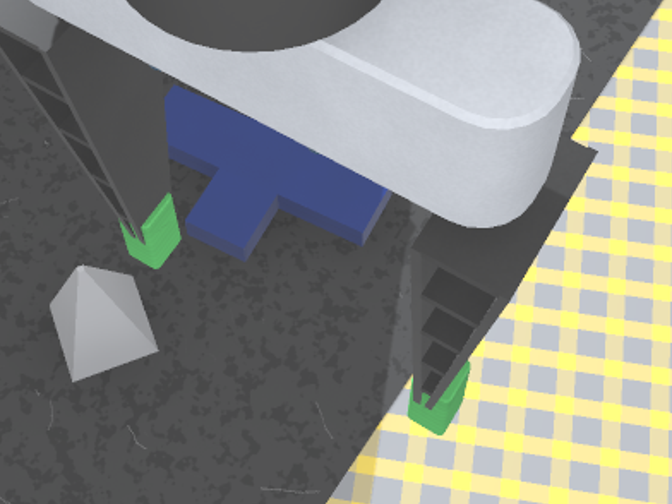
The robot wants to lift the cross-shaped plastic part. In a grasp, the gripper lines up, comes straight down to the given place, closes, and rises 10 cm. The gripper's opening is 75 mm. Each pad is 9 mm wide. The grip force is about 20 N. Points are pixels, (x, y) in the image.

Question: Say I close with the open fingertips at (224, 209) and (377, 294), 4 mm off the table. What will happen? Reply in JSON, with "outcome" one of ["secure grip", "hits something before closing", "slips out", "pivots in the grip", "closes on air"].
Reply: {"outcome": "hits something before closing"}
